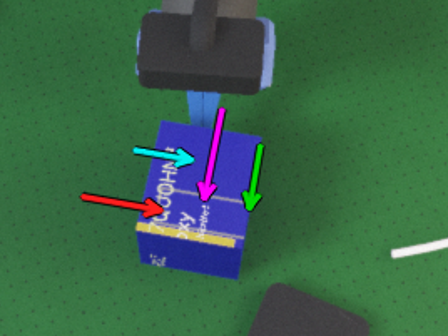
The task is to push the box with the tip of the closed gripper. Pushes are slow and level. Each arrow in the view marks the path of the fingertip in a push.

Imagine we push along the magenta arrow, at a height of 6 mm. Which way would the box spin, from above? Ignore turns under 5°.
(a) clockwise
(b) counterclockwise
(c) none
c
